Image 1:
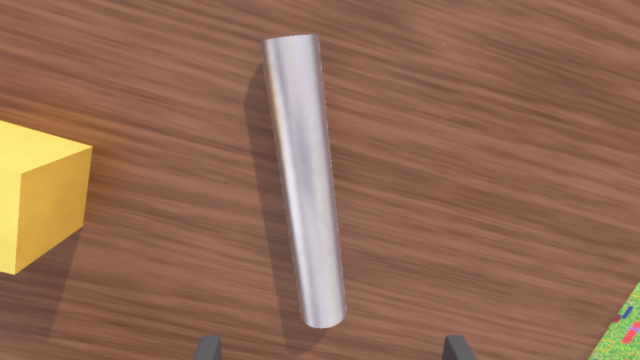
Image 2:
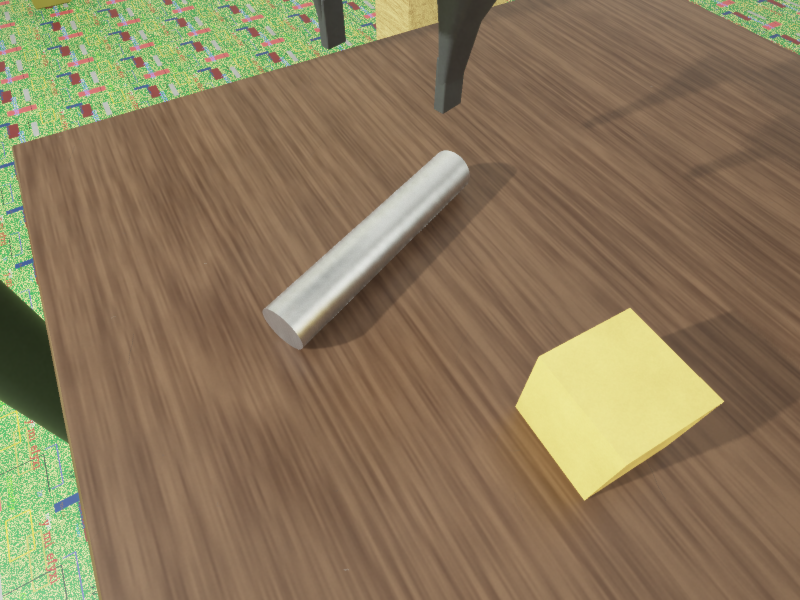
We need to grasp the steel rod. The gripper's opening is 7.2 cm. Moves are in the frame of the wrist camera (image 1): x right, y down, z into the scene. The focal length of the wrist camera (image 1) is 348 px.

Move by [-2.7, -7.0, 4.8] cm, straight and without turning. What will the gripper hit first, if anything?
Nothing

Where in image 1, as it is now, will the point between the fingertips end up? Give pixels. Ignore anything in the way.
[271, 147]

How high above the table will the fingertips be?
4.3 cm
